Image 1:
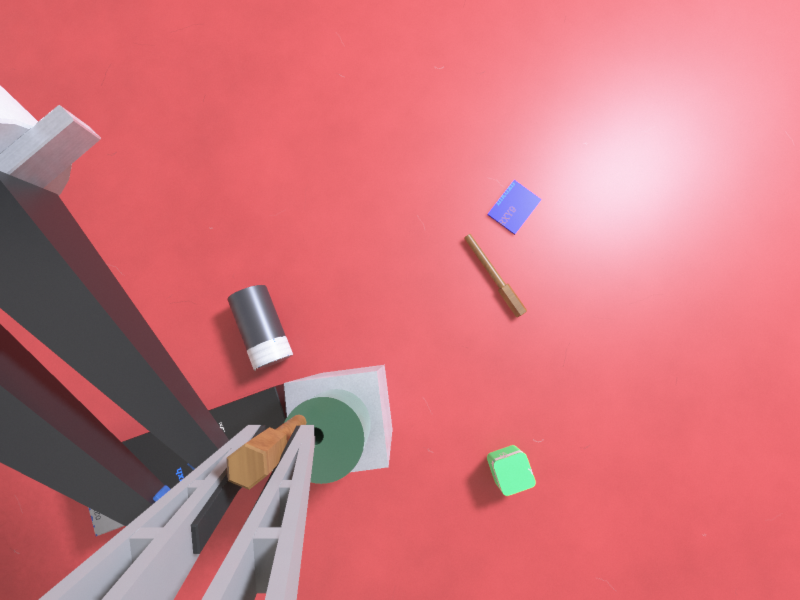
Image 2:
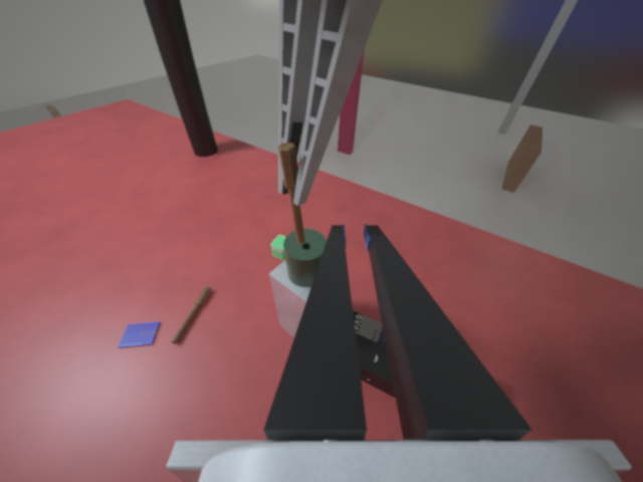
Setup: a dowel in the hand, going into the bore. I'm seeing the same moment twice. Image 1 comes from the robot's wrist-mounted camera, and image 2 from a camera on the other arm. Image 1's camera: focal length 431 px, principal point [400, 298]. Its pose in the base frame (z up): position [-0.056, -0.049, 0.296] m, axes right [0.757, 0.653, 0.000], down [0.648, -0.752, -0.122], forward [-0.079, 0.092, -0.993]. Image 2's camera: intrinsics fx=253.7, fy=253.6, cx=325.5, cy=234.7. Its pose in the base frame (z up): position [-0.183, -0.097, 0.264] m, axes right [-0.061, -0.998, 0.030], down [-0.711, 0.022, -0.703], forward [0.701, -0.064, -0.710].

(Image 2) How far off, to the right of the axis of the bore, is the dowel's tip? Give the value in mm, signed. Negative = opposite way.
-3.4

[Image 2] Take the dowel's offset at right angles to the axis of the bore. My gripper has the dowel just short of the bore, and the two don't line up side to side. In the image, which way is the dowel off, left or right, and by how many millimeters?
Left, 3.4 mm

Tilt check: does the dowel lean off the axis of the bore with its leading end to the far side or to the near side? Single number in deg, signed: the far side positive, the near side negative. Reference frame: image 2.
-2

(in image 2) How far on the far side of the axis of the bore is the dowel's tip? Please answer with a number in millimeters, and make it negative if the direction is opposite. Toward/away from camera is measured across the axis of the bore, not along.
-7.0

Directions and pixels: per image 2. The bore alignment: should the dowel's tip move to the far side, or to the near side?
far side

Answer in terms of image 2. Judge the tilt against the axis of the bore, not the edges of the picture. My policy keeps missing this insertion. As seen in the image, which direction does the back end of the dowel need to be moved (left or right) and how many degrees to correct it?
Right, 4 degrees
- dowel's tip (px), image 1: [298, 422]
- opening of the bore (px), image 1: [314, 436]
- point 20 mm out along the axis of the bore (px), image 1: [302, 448]
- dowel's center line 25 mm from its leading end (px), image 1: [285, 434]
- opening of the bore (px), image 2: [306, 246]
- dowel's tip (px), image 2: [301, 241]
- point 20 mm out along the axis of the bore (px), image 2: [305, 226]
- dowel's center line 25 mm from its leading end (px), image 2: [296, 211]
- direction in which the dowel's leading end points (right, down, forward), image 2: [0.04, 0.73, 0.69]
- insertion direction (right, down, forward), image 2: [-0.03, 0.70, 0.71]
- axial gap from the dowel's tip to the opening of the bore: 12.7 mm
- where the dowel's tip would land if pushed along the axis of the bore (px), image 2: [302, 253]
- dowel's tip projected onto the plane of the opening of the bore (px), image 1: [306, 417]

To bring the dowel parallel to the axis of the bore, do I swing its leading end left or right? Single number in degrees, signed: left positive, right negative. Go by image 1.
-4

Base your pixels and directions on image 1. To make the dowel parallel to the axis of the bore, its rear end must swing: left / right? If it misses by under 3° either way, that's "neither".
left

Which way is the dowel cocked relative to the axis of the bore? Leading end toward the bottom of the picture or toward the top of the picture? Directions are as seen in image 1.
down
